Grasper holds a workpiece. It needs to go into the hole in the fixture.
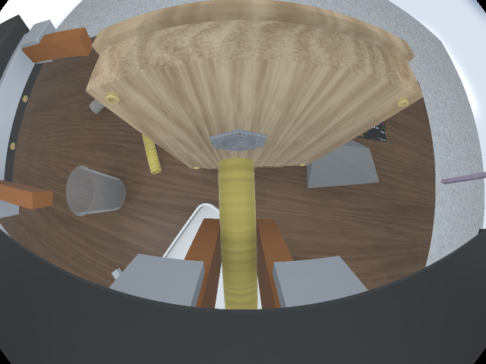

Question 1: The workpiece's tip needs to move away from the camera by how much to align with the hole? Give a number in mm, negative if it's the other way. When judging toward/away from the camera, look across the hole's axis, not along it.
3.2

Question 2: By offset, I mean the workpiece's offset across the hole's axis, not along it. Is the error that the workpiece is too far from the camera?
No

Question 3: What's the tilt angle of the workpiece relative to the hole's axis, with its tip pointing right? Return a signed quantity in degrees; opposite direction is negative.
0

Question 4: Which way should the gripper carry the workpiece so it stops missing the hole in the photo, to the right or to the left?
It should carry it to the right.

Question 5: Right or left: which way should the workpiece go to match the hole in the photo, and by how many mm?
Right, 1.4 mm

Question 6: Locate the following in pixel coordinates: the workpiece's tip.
(235, 161)

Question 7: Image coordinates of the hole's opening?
(238, 143)

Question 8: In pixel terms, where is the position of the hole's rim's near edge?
(238, 137)

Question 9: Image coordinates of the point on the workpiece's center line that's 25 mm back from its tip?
(237, 224)

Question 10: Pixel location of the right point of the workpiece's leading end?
(253, 161)

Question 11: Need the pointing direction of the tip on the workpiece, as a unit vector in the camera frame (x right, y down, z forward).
[-0.03, -0.99, 0.11]

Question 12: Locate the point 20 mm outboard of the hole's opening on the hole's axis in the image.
(240, 189)

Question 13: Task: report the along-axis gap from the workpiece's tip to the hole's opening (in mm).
9.0 mm

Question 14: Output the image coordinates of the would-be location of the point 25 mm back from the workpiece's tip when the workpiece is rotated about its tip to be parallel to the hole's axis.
(237, 224)

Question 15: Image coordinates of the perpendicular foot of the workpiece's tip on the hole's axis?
(239, 163)

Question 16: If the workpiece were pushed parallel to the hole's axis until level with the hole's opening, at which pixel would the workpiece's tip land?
(235, 140)
